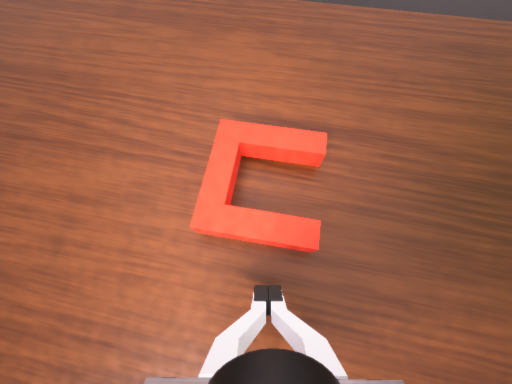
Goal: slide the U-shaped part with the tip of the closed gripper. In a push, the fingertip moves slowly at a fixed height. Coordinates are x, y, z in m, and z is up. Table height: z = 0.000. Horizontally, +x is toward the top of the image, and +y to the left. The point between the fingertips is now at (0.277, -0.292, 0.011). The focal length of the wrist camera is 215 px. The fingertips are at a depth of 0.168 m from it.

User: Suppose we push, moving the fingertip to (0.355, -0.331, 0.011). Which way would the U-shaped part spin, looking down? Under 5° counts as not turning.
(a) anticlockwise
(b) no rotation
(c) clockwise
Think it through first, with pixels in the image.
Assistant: The push goes from (267, 292) to (308, 197).
In the image, it goes mostly up.
The center of mass is at (253, 180).
The push's line passes right of the center of mass.
Pushing up, right of the center of mass, turns it counterclockwise.
Answer: a
